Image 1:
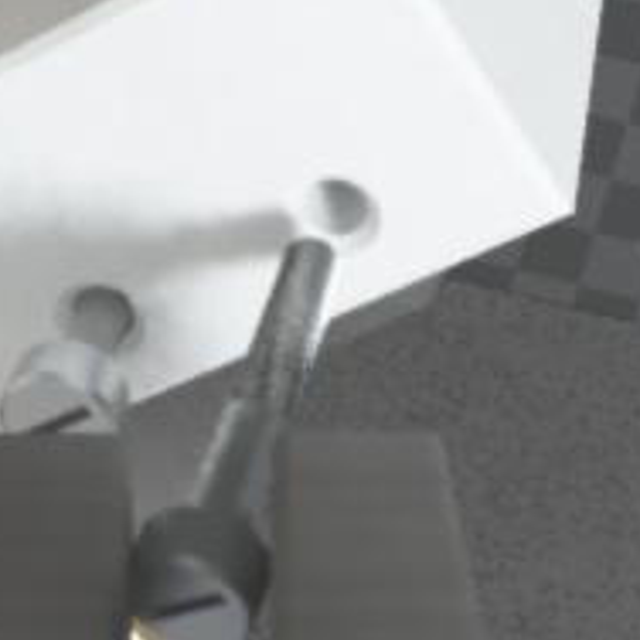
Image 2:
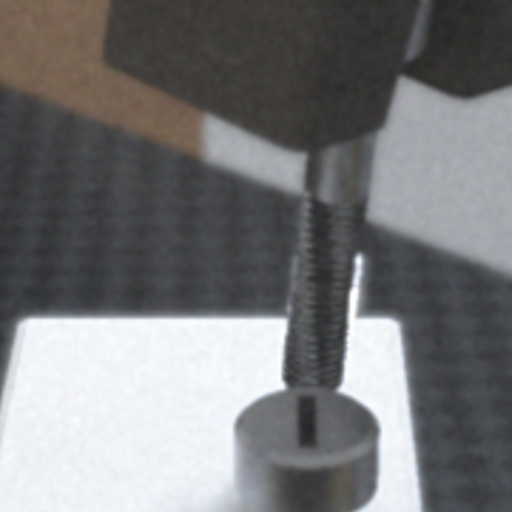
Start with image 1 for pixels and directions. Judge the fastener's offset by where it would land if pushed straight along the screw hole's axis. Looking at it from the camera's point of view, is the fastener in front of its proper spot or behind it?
behind
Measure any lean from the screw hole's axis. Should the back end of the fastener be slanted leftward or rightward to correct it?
It should be slanted rightward.
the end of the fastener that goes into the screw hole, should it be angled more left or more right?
left
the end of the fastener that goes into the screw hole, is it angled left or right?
right
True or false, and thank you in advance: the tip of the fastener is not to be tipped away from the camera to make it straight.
False
